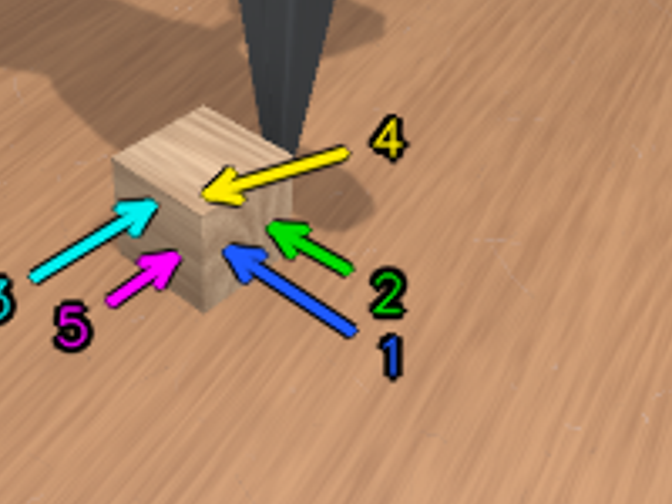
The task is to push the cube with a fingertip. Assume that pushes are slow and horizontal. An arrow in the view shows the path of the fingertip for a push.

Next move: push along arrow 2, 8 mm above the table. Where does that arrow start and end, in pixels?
From (346, 269) to (274, 228)

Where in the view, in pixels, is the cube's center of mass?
(203, 206)

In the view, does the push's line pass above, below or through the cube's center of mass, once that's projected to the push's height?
Above it

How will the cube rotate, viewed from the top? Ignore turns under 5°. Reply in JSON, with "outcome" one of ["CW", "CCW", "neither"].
{"outcome": "CCW"}
